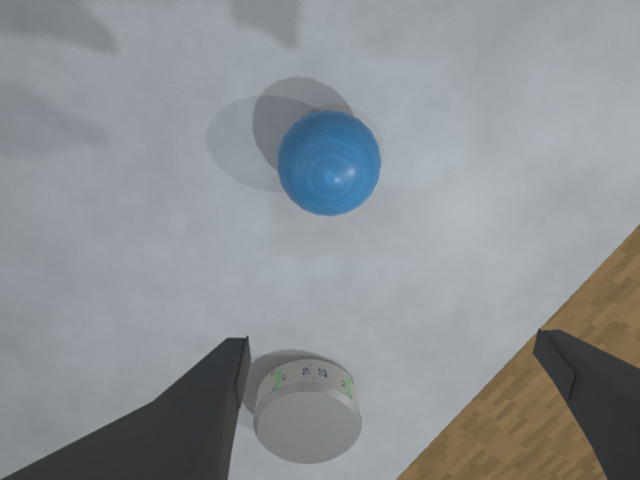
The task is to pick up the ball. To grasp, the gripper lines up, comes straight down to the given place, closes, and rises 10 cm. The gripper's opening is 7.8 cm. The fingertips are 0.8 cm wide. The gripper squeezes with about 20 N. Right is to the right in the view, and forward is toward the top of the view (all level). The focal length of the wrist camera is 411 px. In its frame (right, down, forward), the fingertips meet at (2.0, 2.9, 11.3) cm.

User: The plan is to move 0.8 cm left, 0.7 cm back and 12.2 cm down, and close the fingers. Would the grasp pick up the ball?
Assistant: No

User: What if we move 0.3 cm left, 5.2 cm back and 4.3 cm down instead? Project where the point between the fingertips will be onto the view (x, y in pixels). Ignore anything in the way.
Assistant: (359, 377)

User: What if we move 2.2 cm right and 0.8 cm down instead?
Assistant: (464, 326)
